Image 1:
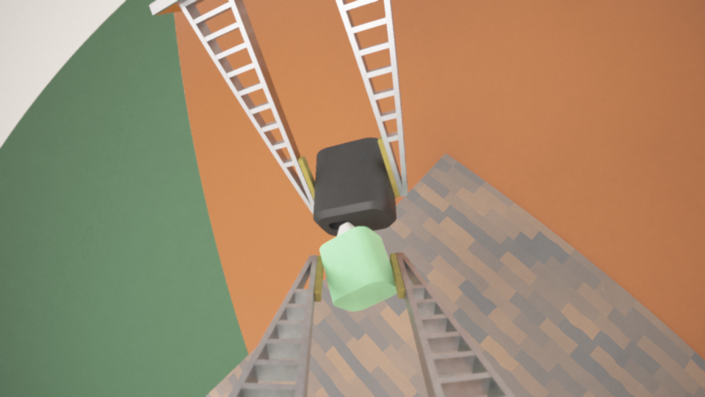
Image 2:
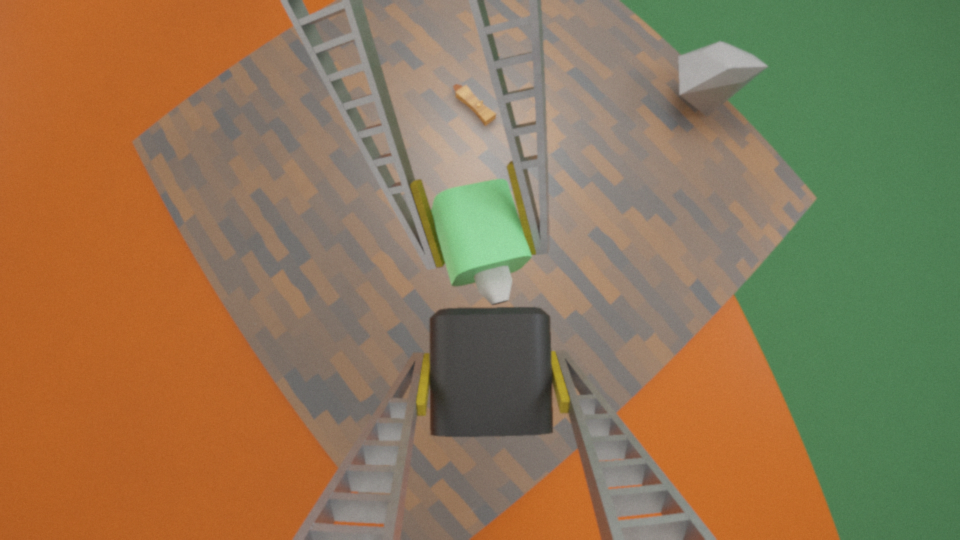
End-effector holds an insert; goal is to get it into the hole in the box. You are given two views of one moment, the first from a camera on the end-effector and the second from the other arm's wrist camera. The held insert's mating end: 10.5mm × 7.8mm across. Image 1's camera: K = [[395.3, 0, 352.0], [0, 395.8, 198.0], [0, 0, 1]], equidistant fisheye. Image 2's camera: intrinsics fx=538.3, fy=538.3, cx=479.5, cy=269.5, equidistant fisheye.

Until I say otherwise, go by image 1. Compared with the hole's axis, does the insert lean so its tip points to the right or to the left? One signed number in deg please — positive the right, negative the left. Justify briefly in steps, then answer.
Tip at (345, 225)
30 mm back along its center line: (363, 287)
If it were straight, that would be at (345, 291)
The difference has a component of 18.4 px to the right
At about 2.49 px/mm, that's 18.4 / 2.49 = 7.4 mm
Its rear end leans asin(7.4 / 30) = 14° that way, so its tip points to the left
Final answer: -14
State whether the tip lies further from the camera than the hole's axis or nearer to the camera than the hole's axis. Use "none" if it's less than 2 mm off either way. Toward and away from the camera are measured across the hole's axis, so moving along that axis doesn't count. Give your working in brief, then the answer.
Image 1: tip at (345, 225), hole at (341, 226)
Image 2: tip at (500, 302), hole at (511, 311)
Let g be the gap along the axis, d the offset away from image 1's camera, and s the offset to the right in image 1
s ≈ 1.8 mm
In image 1 it looks -0.1 mm out along the axis: 0.89 g + 0.46 d = -0.1
In image 2 it looks 2.8 mm out along the axis: 0.99 g - 0.13 d - 0.04 s = 2.8
Solving: g = 2.3 mm, d = -4.6 mm
Final answer: Nearer
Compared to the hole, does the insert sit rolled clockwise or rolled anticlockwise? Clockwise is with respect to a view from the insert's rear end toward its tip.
Anticlockwise
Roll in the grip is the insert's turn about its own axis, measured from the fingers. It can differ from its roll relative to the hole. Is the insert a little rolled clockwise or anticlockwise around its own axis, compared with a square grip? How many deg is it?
32° anticlockwise
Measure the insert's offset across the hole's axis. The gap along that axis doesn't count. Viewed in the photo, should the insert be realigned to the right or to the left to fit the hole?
Left
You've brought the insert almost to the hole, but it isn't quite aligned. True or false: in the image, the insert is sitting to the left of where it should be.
False
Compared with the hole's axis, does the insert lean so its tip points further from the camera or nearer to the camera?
Further
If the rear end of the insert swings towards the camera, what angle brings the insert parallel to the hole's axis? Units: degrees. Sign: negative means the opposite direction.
-6
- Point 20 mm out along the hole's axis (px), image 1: (340, 267)
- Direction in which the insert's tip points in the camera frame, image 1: [-0.25, -0.78, 0.58]
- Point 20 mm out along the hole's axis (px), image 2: (509, 248)
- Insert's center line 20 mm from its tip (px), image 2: (481, 240)
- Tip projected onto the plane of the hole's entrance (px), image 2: (500, 310)
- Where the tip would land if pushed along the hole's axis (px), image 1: (345, 221)
